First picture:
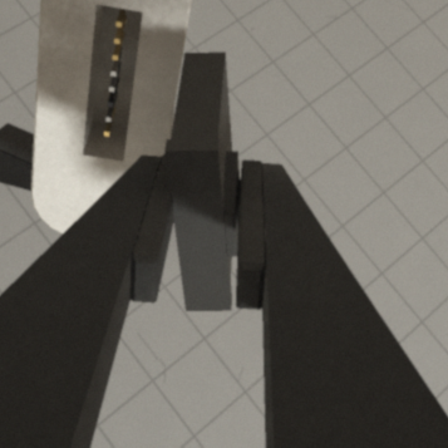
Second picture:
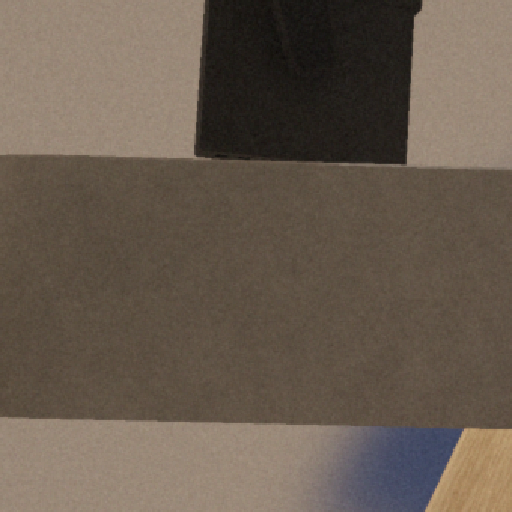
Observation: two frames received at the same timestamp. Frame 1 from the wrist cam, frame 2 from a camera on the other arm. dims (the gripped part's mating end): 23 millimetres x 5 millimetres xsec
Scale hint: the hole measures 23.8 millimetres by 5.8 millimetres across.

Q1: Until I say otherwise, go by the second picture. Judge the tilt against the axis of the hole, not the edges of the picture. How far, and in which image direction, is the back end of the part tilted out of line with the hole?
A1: 2° to the right

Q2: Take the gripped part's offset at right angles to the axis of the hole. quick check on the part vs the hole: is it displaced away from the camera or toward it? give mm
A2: away from the camera, 14 mm

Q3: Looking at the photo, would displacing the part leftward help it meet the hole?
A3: Yes

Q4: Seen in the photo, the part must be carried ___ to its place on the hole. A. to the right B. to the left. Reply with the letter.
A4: B
